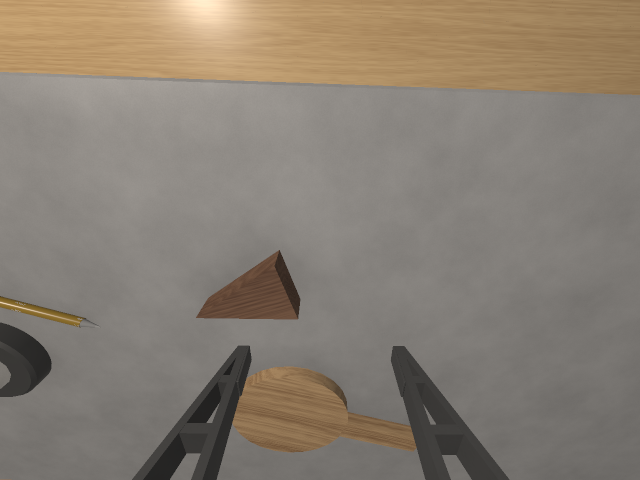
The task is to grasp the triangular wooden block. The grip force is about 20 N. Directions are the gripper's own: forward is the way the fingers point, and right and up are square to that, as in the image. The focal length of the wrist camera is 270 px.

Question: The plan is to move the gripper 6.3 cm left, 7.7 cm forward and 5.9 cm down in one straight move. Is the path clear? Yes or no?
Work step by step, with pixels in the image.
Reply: Path of the gripper's tip: (321, 352) to (240, 329)
Height above the table: 12.5 cm to 4.7 cm
Nothing is in the way.
Answer: Yes

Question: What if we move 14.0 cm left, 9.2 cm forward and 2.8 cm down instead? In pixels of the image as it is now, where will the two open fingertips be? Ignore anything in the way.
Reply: (103, 284) and (180, 285)

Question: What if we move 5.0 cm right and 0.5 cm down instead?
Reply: (368, 360) and (507, 361)

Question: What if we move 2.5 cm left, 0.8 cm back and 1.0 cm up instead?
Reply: (179, 349) and (335, 349)

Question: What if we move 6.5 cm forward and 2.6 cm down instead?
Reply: (277, 305) and (365, 305)

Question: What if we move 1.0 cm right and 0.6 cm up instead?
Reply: (273, 342) and (417, 342)

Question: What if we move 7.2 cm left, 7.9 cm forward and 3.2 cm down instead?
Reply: (183, 299) and (264, 300)

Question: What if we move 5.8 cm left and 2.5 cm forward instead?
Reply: (148, 313) and (265, 313)

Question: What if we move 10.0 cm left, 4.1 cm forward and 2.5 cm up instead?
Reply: (74, 254) and (187, 254)
